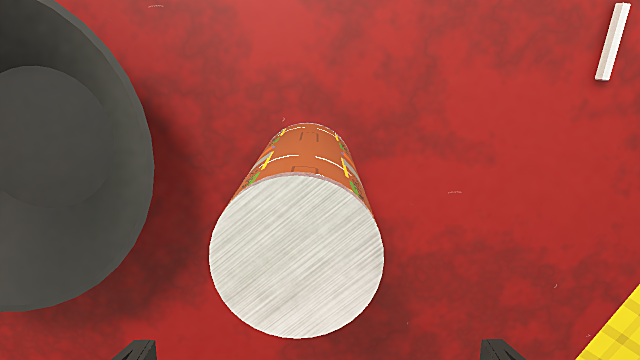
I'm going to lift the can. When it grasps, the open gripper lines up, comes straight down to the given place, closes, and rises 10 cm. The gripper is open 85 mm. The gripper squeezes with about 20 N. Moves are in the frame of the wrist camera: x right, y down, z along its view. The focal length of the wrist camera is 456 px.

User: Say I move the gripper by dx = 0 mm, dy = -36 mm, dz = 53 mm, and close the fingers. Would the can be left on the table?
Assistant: No.

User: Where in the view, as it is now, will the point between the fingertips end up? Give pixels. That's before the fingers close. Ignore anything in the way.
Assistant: [318, 205]

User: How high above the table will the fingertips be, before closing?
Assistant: 97 mm

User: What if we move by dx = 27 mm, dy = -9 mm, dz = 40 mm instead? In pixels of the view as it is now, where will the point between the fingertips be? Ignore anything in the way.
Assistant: [395, 285]
